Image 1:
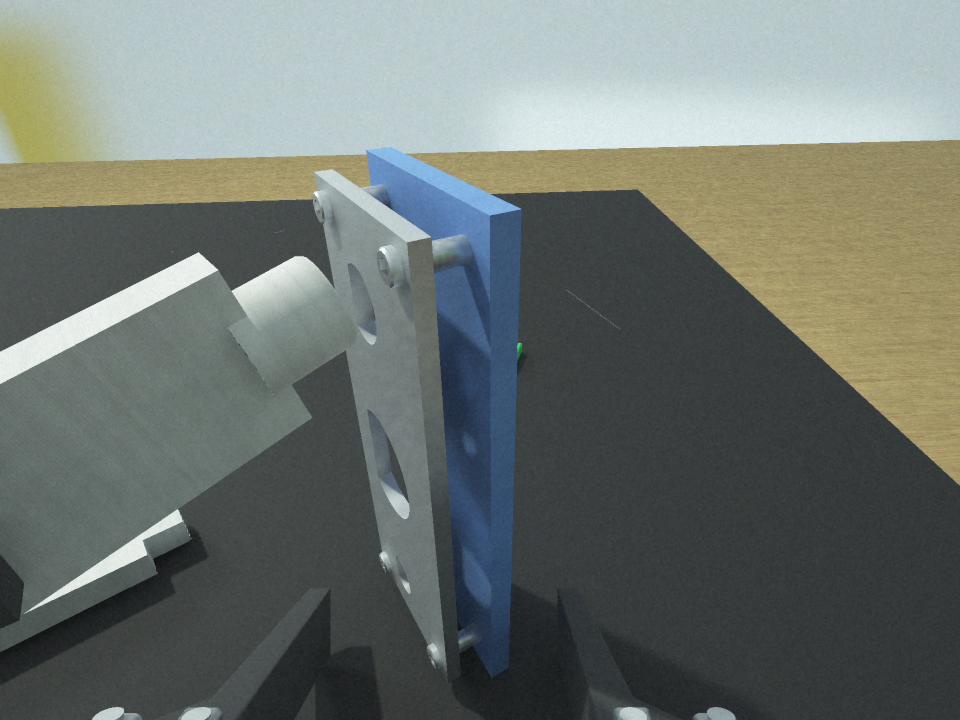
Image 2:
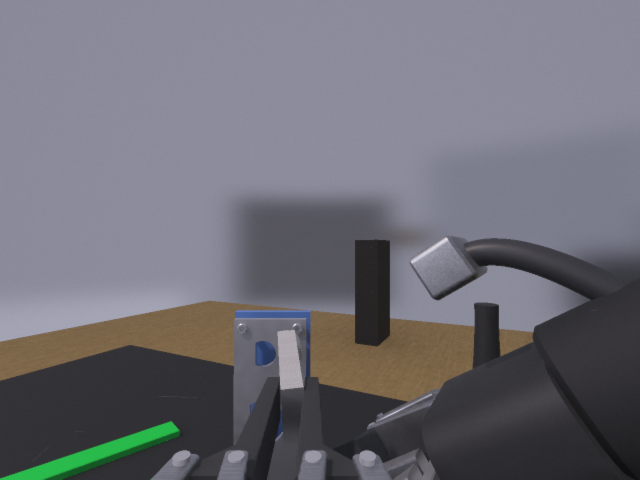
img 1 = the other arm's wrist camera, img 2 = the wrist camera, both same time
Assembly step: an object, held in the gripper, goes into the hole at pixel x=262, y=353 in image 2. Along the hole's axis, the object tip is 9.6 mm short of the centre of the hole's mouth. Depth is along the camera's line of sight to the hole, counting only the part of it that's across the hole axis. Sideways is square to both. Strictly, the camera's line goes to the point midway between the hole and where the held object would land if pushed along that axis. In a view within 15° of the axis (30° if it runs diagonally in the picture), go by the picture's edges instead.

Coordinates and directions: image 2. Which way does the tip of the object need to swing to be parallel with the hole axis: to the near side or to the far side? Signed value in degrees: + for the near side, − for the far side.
-10
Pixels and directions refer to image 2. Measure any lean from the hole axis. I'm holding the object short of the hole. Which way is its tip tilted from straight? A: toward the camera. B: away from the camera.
A
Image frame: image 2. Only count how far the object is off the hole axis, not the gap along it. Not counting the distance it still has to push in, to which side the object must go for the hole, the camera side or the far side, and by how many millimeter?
To the far side, 15.6 mm.
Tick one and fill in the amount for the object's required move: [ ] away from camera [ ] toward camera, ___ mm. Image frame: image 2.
Away from camera, 15.6 mm
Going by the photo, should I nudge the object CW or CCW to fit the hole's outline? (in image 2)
Nudge it 2° CW.
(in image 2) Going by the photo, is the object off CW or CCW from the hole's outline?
It's off 2° CCW.
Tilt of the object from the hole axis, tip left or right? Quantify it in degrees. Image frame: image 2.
Left, 14 degrees
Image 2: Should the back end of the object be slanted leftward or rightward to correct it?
It should be slanted leftward.
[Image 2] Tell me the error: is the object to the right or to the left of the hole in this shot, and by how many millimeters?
To the right, 10.0 millimeters
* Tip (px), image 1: (328, 299)
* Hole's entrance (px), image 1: (360, 304)
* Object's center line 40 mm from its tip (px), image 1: (67, 454)
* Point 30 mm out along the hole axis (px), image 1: (195, 346)
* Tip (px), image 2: (286, 341)
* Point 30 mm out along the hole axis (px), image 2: (253, 371)
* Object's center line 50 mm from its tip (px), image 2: (291, 398)
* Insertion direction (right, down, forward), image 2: [0.00, 0.02, 1.00]
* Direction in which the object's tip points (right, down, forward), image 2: [-0.15, -0.23, 0.96]
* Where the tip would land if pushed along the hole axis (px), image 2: (287, 337)
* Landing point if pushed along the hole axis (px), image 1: (384, 286)
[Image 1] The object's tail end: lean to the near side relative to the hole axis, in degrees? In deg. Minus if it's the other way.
+1
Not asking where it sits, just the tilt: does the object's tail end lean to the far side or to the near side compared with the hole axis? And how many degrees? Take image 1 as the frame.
Near side, 1 degree
